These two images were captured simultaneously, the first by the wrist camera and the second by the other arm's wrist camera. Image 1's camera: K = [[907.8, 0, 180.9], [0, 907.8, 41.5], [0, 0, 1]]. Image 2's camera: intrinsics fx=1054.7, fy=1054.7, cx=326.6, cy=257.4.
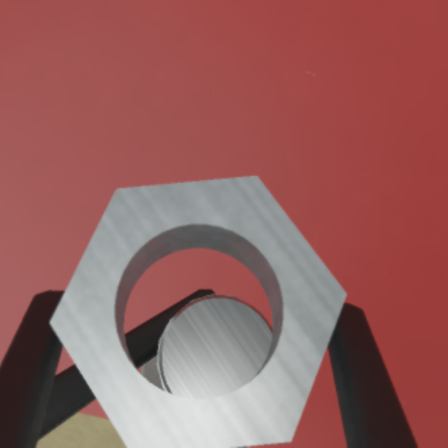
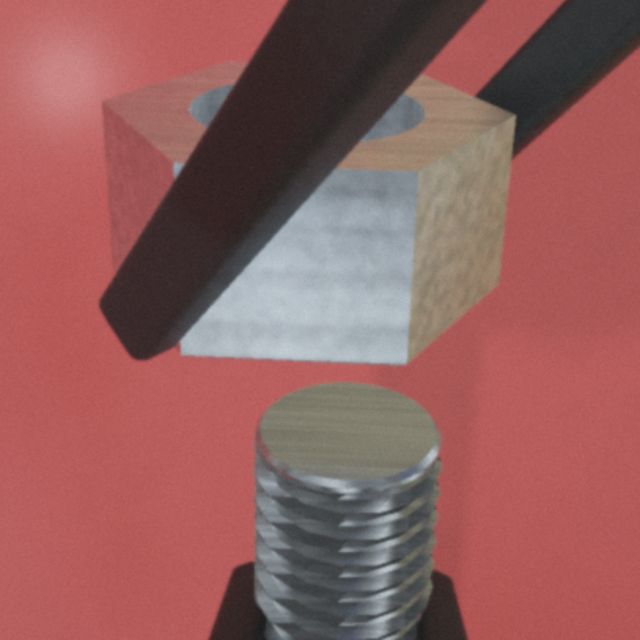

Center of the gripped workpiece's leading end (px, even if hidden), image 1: (198, 323)
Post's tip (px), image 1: (219, 357)
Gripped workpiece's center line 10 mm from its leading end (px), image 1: (198, 312)
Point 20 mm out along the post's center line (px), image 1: (224, 343)
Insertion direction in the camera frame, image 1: [0.01, 0.39, 0.92]
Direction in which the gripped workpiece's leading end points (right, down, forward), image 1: [0.01, 0.39, 0.92]
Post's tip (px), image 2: (348, 427)
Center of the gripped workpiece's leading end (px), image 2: (304, 280)
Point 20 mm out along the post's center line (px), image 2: (356, 201)
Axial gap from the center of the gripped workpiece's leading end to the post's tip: 13.7 mm
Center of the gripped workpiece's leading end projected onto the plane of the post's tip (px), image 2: (302, 430)
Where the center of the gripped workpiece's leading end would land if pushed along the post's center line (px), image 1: (197, 335)
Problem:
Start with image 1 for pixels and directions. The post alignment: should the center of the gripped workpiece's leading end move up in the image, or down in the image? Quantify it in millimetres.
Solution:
Down, 2.7 mm
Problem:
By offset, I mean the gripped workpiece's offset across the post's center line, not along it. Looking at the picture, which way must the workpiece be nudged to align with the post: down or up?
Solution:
Down
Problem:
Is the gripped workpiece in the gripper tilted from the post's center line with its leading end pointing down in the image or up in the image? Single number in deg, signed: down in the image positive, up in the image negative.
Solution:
0
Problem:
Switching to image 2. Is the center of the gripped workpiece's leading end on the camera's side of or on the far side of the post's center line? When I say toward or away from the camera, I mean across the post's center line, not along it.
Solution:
Camera's side
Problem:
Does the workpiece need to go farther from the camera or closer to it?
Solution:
Farther from the camera, by 0.6 mm.
